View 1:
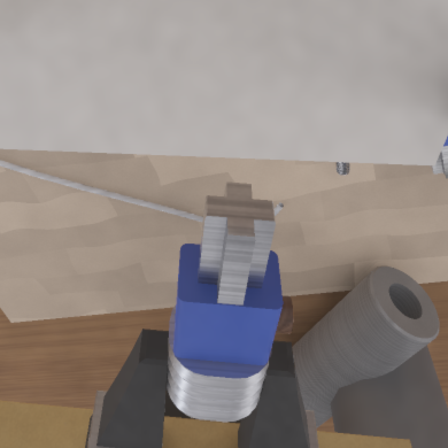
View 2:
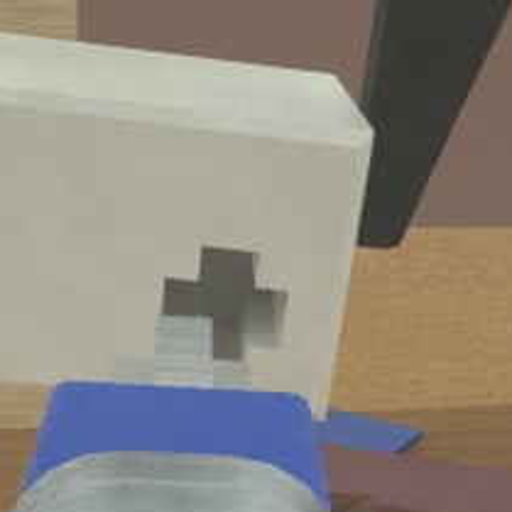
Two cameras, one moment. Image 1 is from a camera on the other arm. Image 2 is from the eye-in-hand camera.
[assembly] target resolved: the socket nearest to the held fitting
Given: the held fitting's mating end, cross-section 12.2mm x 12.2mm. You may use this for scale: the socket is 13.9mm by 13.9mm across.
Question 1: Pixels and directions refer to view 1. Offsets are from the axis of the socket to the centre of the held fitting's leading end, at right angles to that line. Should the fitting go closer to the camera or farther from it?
Farther

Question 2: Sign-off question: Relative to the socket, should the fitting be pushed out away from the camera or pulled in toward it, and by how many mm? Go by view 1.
Out away from the camera, 2.6 mm

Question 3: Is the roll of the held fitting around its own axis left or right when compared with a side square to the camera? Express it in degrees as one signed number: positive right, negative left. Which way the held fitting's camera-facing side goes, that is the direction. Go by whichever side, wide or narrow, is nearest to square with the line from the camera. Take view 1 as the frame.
9

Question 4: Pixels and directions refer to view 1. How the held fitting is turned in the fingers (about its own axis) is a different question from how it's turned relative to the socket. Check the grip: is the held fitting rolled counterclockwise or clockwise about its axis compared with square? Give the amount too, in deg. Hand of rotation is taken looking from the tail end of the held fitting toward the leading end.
0 deg

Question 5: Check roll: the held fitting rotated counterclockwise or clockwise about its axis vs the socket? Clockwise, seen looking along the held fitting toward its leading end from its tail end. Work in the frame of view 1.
counterclockwise

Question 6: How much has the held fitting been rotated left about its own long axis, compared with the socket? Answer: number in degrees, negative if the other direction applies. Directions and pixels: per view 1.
3

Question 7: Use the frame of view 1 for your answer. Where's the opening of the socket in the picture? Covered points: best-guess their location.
(289, 70)

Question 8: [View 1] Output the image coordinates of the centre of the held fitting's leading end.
(240, 208)

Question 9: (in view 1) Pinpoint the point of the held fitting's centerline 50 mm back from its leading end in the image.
(216, 354)

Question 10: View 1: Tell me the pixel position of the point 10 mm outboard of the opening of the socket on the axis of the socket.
(279, 121)

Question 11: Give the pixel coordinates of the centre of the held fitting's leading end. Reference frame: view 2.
(181, 382)

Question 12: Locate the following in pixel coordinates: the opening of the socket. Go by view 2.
(223, 314)

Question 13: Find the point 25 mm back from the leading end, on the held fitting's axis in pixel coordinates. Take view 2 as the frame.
(176, 495)

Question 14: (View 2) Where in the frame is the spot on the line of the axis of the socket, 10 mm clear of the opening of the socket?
(224, 341)

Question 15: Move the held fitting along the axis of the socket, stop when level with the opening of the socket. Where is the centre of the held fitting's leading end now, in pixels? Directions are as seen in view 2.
(185, 295)

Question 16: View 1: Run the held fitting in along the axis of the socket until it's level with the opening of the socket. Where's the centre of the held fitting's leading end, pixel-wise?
(261, 76)

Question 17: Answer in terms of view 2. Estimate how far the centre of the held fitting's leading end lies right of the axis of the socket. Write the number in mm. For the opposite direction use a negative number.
-4.2

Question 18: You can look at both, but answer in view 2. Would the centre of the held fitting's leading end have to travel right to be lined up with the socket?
yes
